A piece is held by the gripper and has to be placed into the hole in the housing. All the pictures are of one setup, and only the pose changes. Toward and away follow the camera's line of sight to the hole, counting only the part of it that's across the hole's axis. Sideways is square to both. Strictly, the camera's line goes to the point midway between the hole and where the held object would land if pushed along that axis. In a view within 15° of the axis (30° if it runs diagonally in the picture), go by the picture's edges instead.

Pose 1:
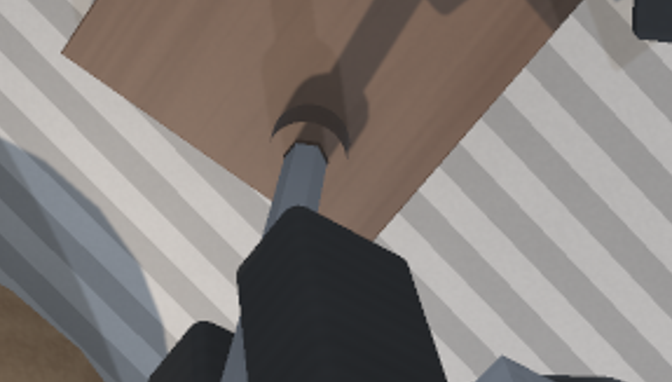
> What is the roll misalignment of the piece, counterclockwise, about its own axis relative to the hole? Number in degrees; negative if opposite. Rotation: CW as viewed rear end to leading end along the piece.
0
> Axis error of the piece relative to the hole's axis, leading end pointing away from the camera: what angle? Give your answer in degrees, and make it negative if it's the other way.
0
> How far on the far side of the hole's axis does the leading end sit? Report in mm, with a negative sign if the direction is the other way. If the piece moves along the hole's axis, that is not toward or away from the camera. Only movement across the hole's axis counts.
0.0
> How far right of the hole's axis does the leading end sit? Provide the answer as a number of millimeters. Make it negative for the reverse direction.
0.0
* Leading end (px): (305, 160)

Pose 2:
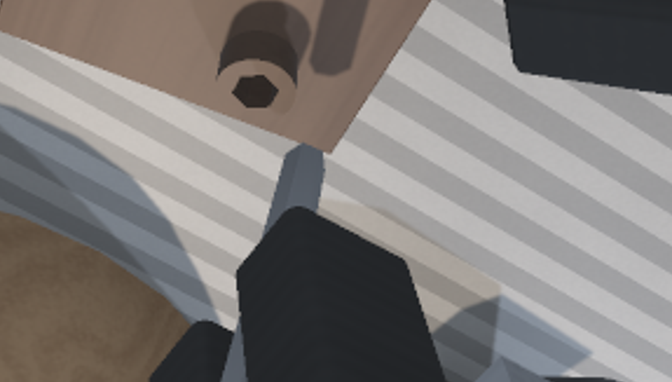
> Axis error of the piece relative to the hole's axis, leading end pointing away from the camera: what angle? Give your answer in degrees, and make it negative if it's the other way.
+18
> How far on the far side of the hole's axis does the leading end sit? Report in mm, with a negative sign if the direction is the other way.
+7.5
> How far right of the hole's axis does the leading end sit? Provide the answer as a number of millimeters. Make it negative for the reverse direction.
+7.0
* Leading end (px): (305, 160)

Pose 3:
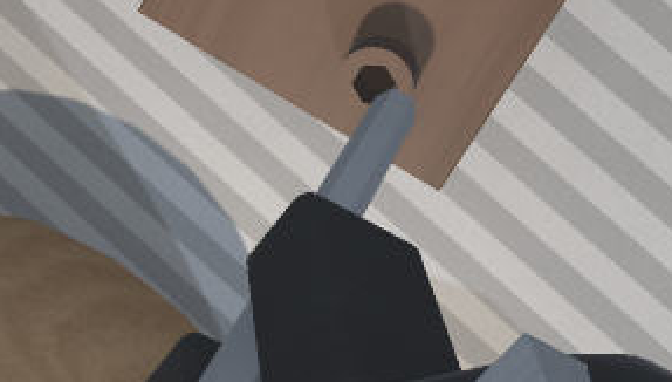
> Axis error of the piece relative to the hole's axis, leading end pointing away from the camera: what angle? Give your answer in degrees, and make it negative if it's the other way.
-17
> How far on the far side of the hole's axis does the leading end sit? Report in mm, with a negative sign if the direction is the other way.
-2.3
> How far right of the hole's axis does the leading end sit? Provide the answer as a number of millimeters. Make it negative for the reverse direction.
+3.6
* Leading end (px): (396, 105)

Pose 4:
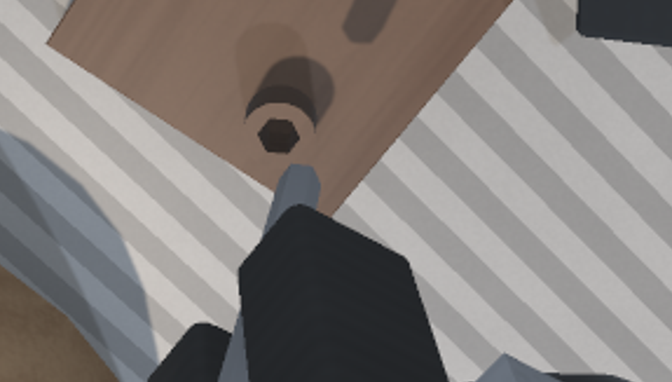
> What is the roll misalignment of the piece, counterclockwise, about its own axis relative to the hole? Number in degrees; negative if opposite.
0
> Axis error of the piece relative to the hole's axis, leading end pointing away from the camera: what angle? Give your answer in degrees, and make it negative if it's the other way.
+6
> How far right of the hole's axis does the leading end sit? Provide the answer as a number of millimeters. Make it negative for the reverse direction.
+3.4
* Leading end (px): (300, 180)

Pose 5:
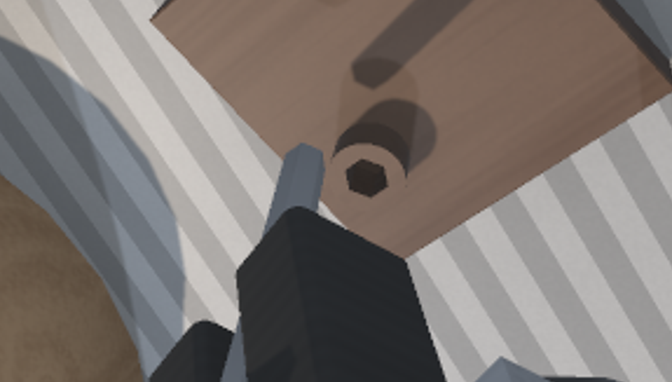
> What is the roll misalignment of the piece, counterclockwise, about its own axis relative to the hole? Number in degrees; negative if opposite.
-3
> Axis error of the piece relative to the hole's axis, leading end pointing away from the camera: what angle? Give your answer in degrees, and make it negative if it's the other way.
+6
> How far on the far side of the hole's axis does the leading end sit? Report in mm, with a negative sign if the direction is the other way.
-2.9
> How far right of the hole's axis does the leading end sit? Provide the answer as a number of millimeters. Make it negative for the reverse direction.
-8.0
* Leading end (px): (305, 160)

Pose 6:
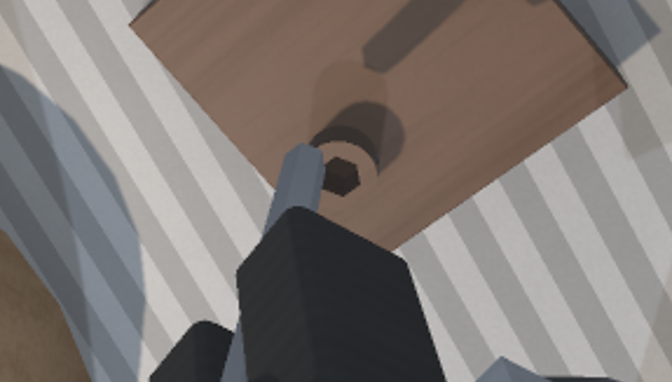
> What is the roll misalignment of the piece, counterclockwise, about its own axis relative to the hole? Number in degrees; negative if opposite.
-1
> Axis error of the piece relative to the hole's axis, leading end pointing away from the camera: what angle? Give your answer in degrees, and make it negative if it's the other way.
-2
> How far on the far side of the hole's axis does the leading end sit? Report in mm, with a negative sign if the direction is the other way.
-5.0
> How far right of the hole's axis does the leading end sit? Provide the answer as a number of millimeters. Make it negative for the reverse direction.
-4.7
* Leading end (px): (305, 160)

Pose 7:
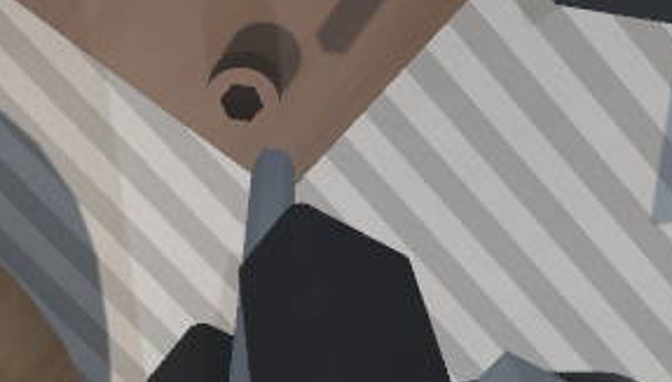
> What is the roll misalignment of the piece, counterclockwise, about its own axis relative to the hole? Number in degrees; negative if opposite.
+4
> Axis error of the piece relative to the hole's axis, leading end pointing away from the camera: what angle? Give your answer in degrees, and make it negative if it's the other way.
+3
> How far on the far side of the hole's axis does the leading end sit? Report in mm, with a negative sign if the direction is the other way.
+3.4
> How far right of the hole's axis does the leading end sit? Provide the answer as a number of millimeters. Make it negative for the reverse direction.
+5.5
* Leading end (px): (273, 164)

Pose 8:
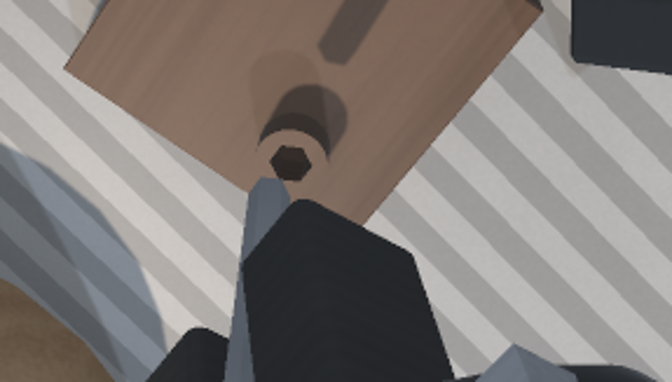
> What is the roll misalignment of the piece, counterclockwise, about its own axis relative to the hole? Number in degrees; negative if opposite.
-1
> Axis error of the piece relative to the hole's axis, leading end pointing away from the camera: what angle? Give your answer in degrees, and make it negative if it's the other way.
+7
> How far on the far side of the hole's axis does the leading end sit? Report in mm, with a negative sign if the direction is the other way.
-0.7
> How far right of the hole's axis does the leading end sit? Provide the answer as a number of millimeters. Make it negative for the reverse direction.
-1.8
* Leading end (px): (269, 194)
